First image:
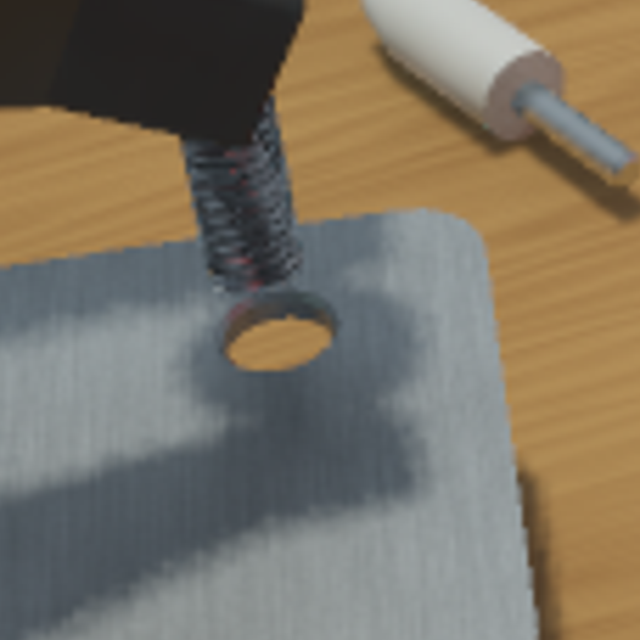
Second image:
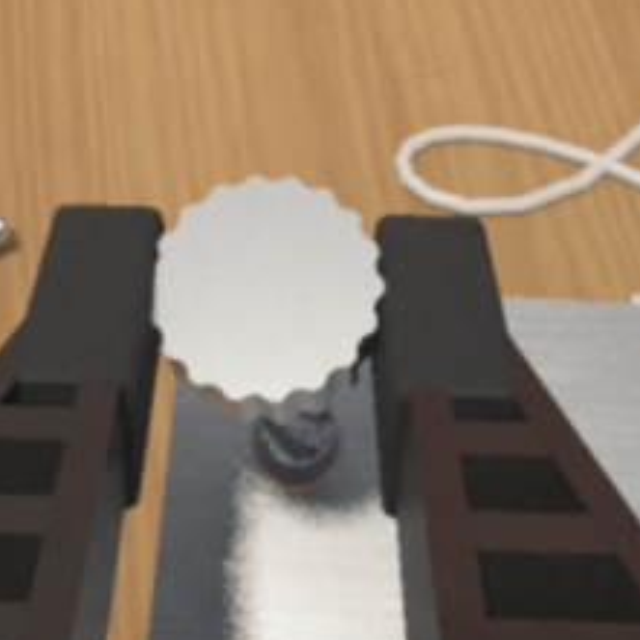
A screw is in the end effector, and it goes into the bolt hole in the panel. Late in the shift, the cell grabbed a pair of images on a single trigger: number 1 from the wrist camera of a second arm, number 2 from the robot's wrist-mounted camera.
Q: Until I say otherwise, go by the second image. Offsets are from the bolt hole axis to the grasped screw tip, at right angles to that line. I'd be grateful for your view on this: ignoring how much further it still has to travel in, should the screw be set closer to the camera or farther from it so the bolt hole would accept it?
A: farther

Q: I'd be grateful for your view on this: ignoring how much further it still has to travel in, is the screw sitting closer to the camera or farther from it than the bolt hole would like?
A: closer
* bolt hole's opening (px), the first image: [276, 329]
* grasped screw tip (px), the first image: [255, 268]
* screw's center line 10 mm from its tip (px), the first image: [235, 163]
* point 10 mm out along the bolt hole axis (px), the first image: [257, 232]
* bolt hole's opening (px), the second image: [297, 440]
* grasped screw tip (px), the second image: [297, 428]
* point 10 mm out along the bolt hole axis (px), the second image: [297, 410]
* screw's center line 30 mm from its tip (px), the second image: [272, 318]
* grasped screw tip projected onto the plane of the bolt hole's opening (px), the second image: [297, 447]
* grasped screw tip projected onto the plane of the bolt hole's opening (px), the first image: [267, 331]

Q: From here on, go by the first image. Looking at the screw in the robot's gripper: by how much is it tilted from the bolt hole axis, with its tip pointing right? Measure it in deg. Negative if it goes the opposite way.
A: 0
